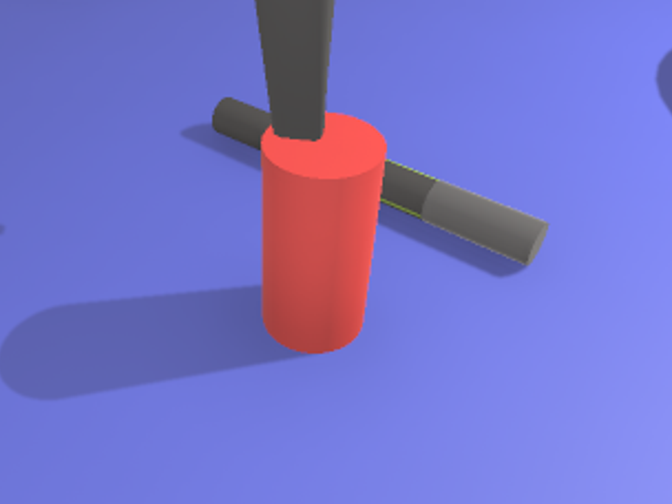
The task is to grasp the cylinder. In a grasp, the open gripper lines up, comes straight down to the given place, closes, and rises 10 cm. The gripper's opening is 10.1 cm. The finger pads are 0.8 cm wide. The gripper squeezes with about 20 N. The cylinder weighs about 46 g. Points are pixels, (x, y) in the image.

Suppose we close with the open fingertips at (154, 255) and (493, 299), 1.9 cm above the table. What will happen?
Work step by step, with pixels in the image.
Way in: clear.
The fingers overlap it by 4.4 cm from their tips.
Width at the pads: 3.1 cm
Once gripped, the pads press on it head-on.
Weight: about 46 g
Center of mass: (317, 238), 0.2 cm horizontally from the middle of where it's gripped
The pads can hold that.
Answer: It's held firmly, and lifts cleanly.
